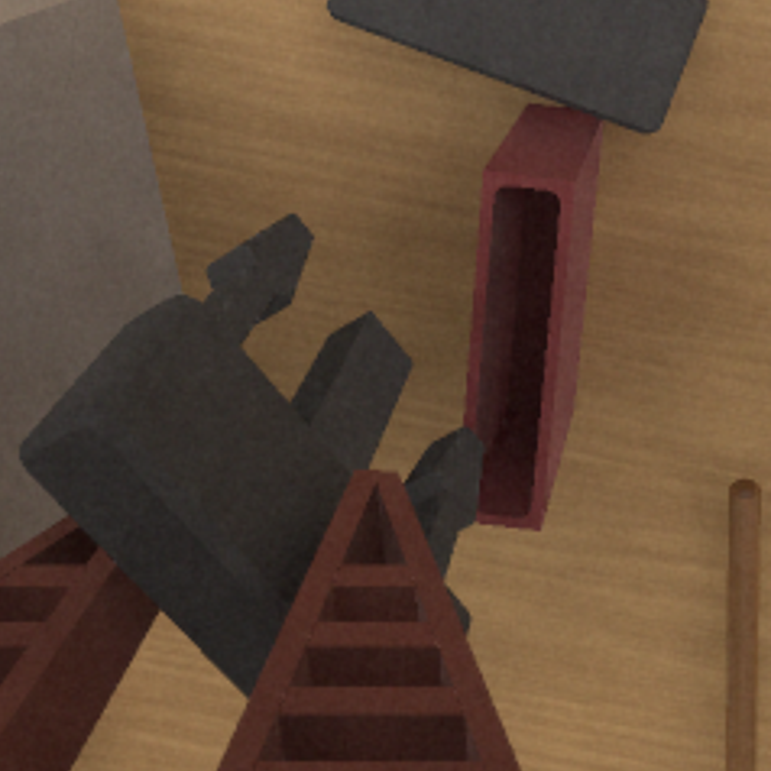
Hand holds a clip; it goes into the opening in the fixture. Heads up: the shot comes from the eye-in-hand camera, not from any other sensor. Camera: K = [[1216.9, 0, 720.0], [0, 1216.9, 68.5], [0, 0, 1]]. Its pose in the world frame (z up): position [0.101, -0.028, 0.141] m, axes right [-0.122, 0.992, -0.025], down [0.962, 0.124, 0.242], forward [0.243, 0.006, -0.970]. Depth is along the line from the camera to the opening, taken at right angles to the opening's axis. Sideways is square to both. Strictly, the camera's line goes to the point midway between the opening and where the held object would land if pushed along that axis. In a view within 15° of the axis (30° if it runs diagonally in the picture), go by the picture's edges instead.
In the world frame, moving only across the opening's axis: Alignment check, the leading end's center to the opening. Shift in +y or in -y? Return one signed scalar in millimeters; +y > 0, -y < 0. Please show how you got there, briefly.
Move right ≈ 13.4 mm, along [0.36, 0.93, 0.00]
Move away from the camera ≈ -4.9 mm, along [0.93, -0.36, 0.00]
y: 13.4 × 0.93 + -4.9 × -0.36 = 14.2 mm
So: +14.2
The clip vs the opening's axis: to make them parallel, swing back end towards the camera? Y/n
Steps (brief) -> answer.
Leading end at (372, 346)
30 mm back along its center line: (271, 550)
If it were straight, that would be at (258, 521)
The difference has a component of 21.9 px away from the camera
At about 10.8 px/mm, that's 21.9 / 10.8 = 2.0 mm
Its back end leans asin(2.0 / 30) = 4° that way, so its leading end points towards the camera
So: Yes
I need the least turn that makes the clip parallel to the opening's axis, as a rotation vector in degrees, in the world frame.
[2, -5, 0]
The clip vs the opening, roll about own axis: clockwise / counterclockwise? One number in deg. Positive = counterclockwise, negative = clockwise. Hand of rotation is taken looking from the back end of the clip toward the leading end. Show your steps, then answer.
Across its leading end, its midline runs from (272, 224) to (466, 459)
Matched to the opening, that would run from (377, 202) to (368, 477)
So it's rolled about 39° counterclockwise
So: +39
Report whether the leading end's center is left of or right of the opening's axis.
Left
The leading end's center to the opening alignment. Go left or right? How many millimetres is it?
13.4 mm right
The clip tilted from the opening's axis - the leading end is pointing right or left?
Left
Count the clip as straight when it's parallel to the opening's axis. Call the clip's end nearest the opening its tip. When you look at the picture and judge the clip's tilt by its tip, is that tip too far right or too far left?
The tip is too far left.
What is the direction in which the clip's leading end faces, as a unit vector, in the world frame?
[-0.09, -0.04, -1.00]
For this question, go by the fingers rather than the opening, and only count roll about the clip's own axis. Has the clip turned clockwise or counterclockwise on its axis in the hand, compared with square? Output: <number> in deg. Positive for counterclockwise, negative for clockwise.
+32
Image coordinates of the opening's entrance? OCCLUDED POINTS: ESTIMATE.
(513, 357)
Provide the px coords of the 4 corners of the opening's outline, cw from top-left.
(494, 183), (561, 192), (530, 519), (468, 512)
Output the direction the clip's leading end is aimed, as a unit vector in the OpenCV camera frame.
[0.00, -0.33, 0.94]
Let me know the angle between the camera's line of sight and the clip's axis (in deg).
35
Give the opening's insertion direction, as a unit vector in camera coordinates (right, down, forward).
[0.02, -0.24, 0.97]
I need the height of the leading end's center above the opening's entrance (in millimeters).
1.7
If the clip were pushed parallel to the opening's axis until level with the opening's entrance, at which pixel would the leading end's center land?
(377, 338)
